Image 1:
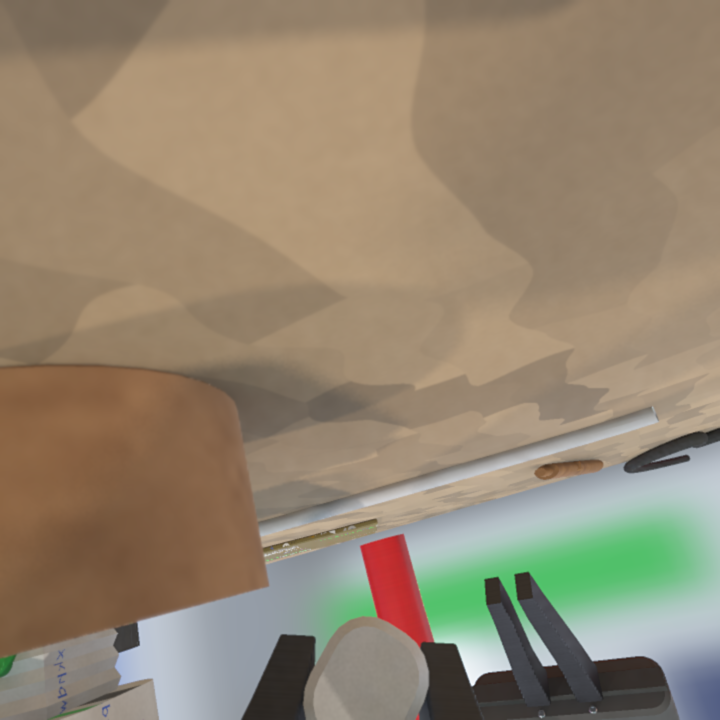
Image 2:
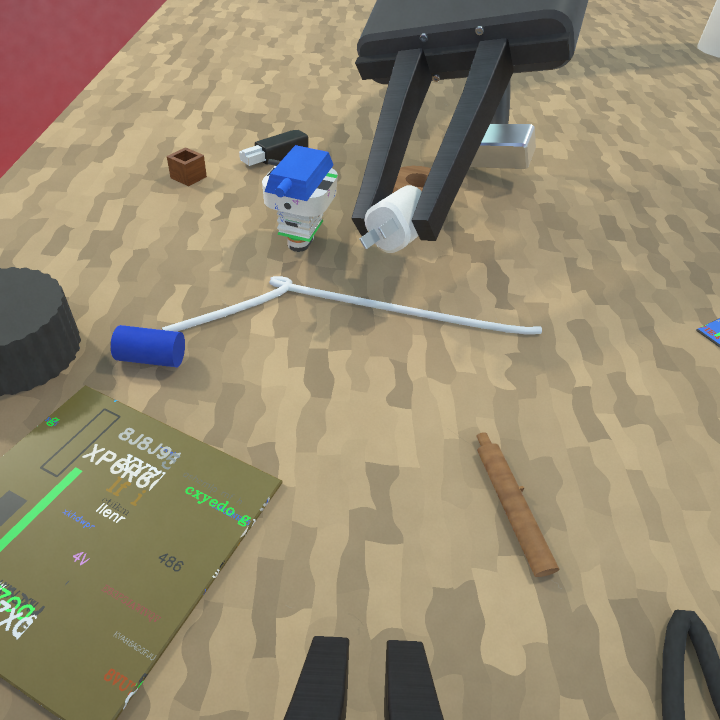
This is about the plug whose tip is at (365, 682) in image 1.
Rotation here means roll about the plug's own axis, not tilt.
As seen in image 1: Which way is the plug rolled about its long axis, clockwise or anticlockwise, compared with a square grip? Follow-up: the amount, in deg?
Clockwise, 28 degrees
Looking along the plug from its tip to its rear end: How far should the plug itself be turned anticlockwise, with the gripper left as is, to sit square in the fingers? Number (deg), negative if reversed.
-28
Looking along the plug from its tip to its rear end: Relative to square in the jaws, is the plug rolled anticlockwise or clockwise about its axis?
Anticlockwise
